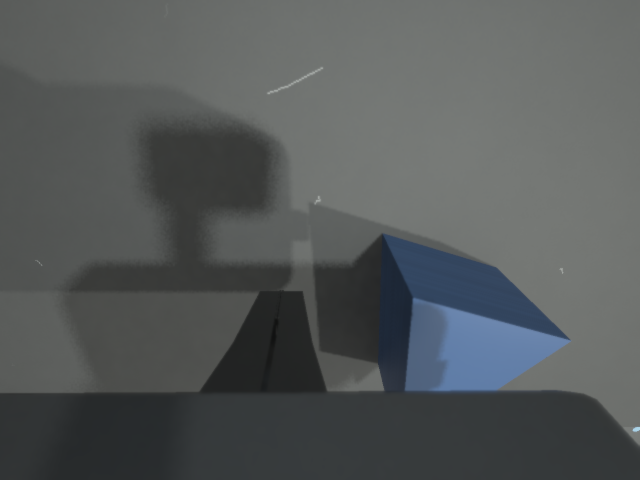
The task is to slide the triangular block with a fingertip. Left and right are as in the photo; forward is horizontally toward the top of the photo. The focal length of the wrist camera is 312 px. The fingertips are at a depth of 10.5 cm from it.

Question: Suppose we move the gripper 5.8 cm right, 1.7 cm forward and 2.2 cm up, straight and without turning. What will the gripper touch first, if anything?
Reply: The triangular block

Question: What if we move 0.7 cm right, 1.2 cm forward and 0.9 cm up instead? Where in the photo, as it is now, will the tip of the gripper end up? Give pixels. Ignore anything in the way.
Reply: (302, 289)

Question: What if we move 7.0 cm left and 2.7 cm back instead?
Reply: (95, 363)

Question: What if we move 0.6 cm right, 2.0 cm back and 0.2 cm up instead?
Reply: (302, 350)

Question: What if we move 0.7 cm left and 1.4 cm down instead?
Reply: (266, 280)
